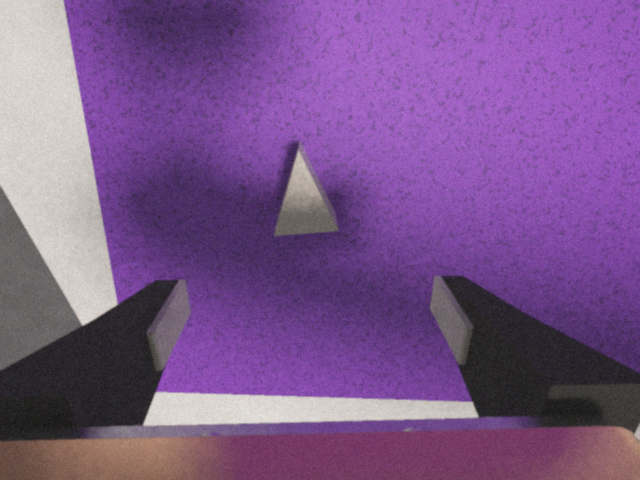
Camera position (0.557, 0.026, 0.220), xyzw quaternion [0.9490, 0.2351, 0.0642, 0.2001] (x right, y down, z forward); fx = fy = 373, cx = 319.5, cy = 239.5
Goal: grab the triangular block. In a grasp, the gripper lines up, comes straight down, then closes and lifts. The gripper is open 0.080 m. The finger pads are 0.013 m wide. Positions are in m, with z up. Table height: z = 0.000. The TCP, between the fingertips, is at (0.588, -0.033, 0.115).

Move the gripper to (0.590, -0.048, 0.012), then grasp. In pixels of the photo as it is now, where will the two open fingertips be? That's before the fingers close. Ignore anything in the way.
(233, 221) and (368, 219)

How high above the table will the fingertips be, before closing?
0.012 m

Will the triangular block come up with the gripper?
Yes
